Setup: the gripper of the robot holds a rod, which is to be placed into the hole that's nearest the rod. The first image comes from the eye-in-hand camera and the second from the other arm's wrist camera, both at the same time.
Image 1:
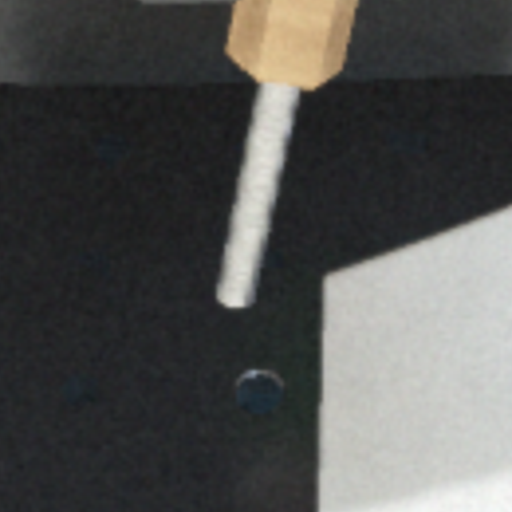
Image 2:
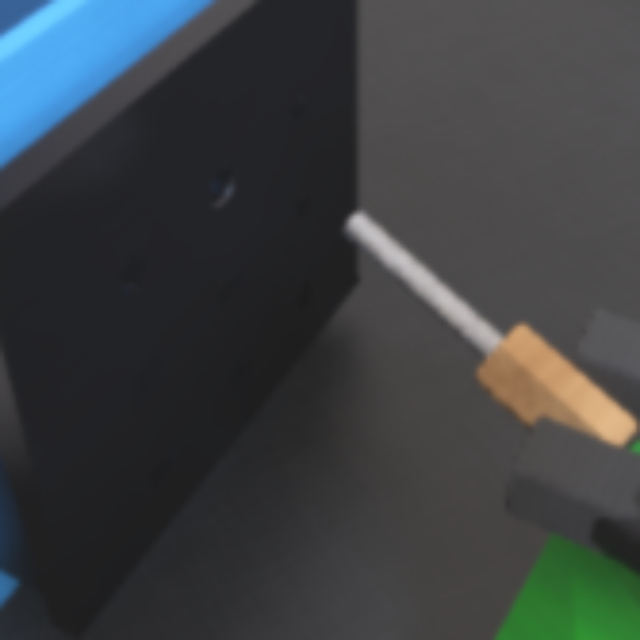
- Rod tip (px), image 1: [234, 295]
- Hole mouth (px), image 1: [259, 392]
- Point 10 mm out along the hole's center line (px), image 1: [256, 352]
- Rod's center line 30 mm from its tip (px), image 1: [285, 53]
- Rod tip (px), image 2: [353, 223]
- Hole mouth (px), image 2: [222, 186]
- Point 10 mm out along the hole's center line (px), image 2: [276, 205]
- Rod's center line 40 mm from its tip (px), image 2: [559, 406]
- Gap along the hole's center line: 0.0223 m
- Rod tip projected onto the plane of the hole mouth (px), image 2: [229, 179]
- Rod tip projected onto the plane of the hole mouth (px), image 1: [244, 392]

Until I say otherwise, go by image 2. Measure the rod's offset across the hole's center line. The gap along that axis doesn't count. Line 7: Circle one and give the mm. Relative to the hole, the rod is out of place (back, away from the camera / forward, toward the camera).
Back, away from the camera, 1.3 mm

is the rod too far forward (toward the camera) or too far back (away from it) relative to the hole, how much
too far back, 1.3 mm

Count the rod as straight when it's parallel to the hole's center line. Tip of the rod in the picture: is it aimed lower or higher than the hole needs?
higher

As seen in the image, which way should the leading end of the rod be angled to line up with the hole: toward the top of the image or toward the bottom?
bottom

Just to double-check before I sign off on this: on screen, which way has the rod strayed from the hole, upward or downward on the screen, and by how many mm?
Upward, 1.3 mm

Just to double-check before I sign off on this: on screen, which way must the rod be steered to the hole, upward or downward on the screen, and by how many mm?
Downward, 1.3 mm
